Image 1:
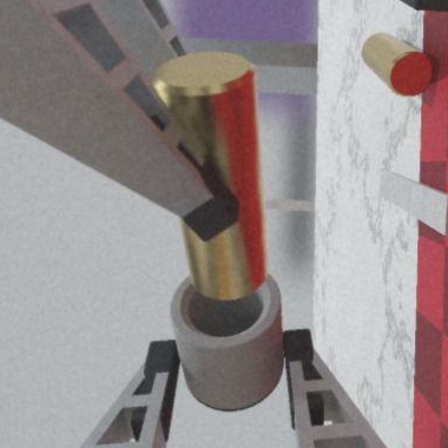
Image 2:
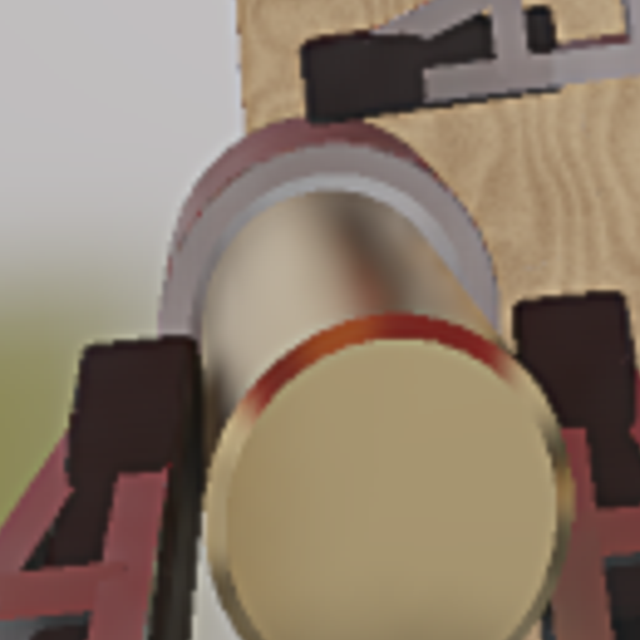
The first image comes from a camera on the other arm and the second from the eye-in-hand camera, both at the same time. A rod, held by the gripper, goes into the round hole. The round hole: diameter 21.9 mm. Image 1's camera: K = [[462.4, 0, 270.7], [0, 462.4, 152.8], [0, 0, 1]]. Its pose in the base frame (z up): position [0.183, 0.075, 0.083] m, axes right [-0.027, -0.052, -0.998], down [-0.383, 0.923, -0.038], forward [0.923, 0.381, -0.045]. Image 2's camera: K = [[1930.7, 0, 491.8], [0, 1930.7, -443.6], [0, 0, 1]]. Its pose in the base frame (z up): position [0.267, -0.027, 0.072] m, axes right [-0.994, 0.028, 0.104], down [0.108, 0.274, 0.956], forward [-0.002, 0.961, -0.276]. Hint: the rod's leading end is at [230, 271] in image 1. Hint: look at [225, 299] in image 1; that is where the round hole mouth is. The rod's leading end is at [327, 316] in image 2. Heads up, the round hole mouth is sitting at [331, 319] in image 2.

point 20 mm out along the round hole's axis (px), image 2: [343, 365]
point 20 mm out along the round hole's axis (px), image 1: [218, 247]
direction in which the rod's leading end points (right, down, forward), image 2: [-0.15, 0.19, 0.97]
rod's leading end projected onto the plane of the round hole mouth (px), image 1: [233, 297]
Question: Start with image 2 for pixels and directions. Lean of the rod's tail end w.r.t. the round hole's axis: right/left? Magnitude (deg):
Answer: 1° right
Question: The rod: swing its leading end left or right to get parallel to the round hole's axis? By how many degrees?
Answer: 1° right
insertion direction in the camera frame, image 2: [-0.13, 0.19, 0.97]
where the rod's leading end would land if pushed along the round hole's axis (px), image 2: [321, 295]
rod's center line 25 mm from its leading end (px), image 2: [348, 380]
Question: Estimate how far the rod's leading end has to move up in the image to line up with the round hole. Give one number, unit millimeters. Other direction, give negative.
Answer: -2.1
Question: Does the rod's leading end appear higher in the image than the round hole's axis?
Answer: yes
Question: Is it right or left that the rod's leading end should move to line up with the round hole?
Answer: right
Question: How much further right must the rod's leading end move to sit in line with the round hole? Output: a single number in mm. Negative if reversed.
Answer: 0.9
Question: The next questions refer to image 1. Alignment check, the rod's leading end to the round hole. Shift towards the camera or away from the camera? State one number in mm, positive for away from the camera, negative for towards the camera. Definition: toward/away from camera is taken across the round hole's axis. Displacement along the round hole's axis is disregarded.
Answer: -0.4
